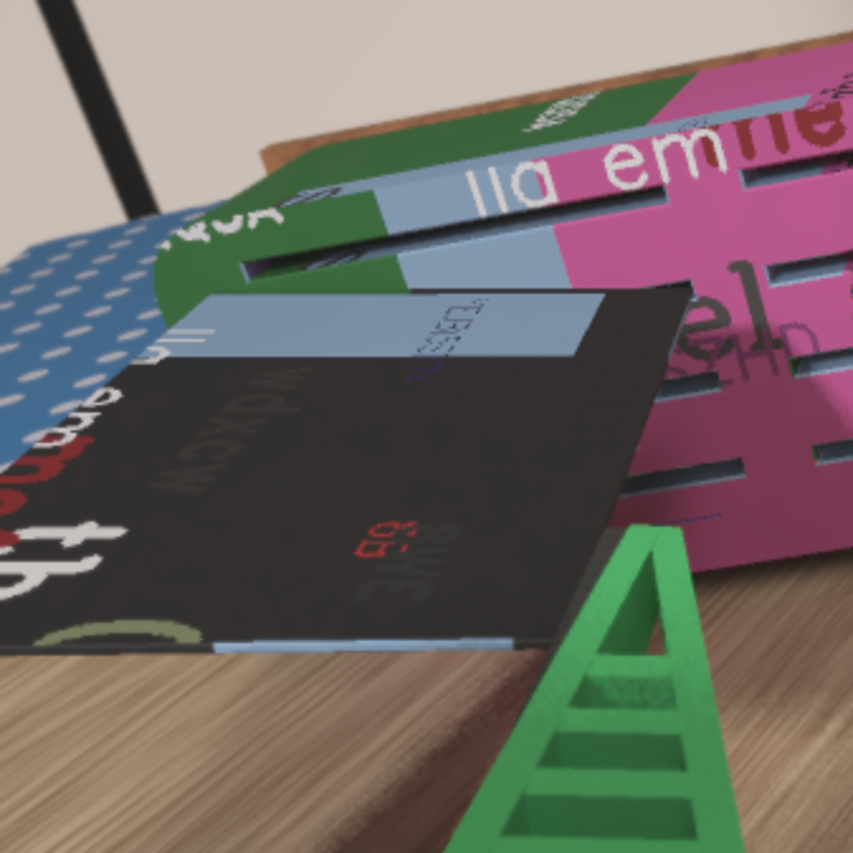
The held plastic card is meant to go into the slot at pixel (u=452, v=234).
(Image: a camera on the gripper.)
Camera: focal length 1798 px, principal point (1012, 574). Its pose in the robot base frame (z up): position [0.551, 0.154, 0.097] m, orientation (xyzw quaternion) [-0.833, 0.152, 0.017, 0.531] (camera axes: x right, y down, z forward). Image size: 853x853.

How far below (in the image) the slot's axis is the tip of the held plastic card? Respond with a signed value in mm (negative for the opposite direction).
1
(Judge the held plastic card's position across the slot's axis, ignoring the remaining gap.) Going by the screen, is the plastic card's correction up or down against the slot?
The correction is up on the screen.
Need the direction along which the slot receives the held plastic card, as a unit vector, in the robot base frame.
[0.28, 0.96, 0.00]
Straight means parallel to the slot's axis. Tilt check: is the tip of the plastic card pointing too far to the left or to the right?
left
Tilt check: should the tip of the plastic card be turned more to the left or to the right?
right
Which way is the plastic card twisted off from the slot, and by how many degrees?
Clockwise, 12°
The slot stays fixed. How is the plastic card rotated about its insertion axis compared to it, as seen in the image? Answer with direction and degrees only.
clockwise 12 degrees
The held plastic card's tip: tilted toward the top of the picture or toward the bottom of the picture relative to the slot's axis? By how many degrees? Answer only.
Down, 1°
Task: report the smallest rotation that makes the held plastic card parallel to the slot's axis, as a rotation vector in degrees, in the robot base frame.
[0, 0, -5]
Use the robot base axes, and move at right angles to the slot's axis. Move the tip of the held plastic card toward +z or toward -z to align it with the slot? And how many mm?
+z, 2 mm
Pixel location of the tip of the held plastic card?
(457, 291)
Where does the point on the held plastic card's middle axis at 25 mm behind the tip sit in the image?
(401, 365)
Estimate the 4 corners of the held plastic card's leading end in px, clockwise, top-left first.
(229, 288), (681, 287), (682, 294), (231, 296)
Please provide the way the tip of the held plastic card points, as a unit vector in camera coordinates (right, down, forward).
[-0.05, -0.44, 0.90]
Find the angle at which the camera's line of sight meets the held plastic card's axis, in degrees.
22°
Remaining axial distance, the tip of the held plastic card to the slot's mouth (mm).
20 mm
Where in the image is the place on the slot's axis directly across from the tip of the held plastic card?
(397, 282)
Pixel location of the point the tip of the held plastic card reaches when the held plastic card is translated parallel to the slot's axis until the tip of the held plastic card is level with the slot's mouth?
(507, 243)
